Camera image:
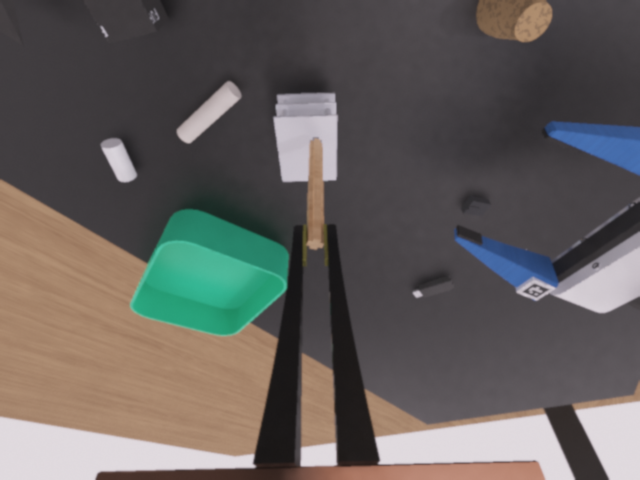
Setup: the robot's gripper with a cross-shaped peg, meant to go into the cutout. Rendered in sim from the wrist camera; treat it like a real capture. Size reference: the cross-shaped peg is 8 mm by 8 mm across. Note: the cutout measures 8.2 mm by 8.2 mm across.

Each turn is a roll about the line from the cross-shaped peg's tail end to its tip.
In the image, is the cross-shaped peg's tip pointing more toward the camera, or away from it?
Away

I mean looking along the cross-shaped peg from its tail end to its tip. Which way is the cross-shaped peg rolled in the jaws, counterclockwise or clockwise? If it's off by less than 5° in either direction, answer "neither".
Clockwise
